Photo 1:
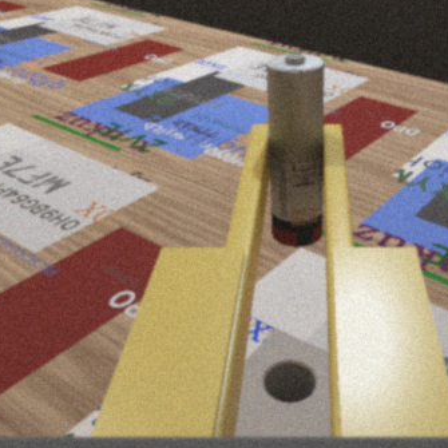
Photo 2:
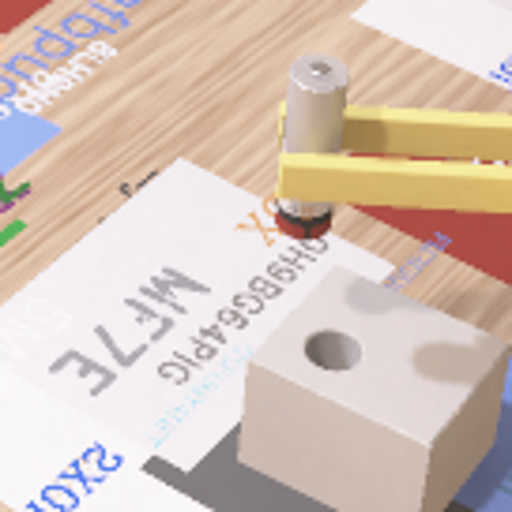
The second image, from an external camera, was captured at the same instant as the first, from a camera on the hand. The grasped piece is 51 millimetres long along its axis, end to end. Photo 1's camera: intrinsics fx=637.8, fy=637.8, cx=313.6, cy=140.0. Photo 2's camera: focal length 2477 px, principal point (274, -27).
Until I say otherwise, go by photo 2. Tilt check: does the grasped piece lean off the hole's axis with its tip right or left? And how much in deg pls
0°
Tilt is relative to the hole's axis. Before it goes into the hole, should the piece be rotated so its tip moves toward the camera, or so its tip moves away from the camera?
It should be rotated so its tip moves toward the camera.
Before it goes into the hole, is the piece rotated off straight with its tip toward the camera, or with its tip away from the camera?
It's rotated with its tip away from the camera.
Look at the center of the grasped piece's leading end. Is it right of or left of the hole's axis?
Left
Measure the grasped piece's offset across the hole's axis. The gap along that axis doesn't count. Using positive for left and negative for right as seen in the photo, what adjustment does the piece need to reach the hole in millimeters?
-11.8 mm
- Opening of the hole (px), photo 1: (290, 380)
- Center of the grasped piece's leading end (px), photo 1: (297, 233)
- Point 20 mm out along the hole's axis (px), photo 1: (291, 326)
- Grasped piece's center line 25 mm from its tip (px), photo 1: (296, 152)
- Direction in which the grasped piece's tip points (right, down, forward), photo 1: [0.00, 0.91, 0.42]
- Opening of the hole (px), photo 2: (334, 349)
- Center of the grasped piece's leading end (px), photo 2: (303, 222)
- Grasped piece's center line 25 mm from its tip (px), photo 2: (311, 148)
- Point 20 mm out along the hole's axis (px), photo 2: (341, 293)
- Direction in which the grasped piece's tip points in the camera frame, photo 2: [-0.07, 0.79, 0.61]
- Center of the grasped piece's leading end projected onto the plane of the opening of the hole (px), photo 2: (289, 344)
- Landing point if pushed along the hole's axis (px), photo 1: (293, 351)
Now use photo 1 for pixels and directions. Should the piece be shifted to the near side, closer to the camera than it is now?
Yes
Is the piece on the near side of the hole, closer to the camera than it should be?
No
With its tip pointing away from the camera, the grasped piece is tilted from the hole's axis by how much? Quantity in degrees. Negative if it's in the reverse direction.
0
